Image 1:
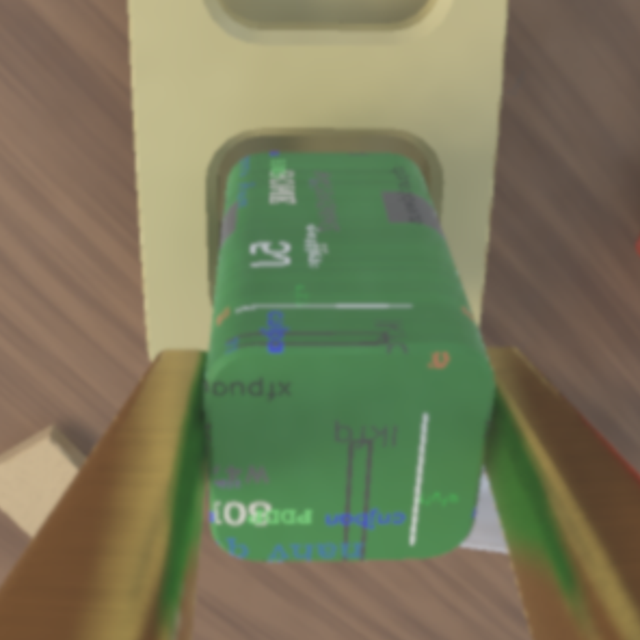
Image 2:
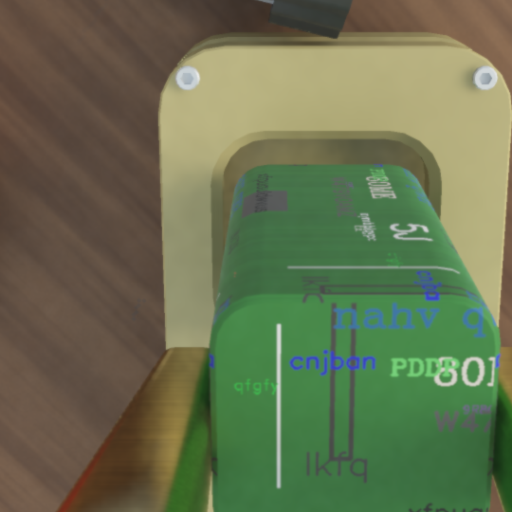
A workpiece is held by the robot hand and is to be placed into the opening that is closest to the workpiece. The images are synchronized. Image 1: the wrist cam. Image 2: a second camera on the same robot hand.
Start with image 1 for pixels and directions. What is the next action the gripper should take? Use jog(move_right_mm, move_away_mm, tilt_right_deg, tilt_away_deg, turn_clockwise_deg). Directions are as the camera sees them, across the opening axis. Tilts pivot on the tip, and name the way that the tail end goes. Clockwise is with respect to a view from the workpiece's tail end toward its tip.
jog(0.0, 1.1, 0, 0, 0)
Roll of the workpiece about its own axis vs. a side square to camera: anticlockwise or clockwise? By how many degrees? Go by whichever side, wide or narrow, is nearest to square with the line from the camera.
clockwise, 6.8°
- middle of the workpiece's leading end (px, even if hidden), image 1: (324, 241)
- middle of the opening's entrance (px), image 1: (323, 239)
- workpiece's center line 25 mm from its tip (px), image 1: (331, 312)
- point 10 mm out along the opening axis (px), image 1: (326, 264)
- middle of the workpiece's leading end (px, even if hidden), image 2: (326, 253)
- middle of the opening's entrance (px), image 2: (325, 242)
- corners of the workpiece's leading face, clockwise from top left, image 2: (237, 167), (419, 167), (412, 335), (239, 335)
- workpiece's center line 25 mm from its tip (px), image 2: (334, 307)
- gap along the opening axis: 3.2 mm
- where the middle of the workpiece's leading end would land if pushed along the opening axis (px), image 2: (326, 247)
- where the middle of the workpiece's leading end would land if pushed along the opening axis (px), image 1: (323, 233)
